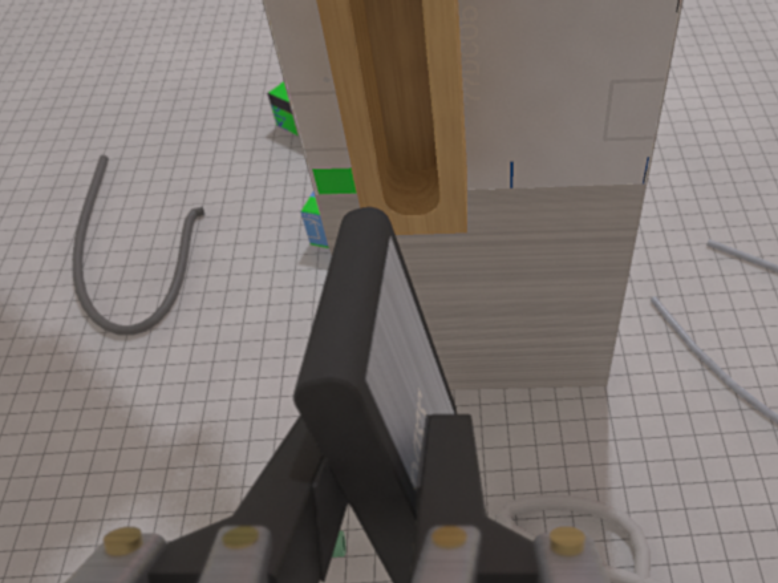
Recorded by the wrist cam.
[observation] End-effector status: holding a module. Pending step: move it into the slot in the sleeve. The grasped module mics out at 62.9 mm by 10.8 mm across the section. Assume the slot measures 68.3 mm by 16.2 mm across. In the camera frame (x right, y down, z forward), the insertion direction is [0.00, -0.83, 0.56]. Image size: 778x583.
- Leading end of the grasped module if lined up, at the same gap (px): (386,265)
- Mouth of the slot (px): (400,112)
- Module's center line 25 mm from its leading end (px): (396,398)

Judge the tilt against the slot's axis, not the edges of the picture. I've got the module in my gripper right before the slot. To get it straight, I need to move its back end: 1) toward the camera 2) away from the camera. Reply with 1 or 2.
2

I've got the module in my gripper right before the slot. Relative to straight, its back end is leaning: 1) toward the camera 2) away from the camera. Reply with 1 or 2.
1
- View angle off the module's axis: 37 degrees
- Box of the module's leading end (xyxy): [346, 207, 452, 421]
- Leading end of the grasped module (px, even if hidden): (404,327)

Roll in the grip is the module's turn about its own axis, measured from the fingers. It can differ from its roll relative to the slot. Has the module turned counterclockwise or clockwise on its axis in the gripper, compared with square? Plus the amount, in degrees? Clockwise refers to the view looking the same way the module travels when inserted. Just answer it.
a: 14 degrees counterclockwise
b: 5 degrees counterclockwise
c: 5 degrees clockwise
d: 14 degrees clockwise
a

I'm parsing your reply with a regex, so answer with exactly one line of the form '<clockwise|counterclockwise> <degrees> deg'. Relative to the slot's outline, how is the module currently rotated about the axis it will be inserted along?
counterclockwise 12 deg

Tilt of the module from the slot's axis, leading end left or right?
Right

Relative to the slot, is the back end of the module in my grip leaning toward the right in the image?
No

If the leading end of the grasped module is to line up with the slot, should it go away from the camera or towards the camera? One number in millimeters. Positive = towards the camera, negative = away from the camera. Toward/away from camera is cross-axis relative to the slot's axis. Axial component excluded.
19.7

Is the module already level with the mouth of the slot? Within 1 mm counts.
No
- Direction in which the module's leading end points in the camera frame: [0.01, -0.67, 0.74]
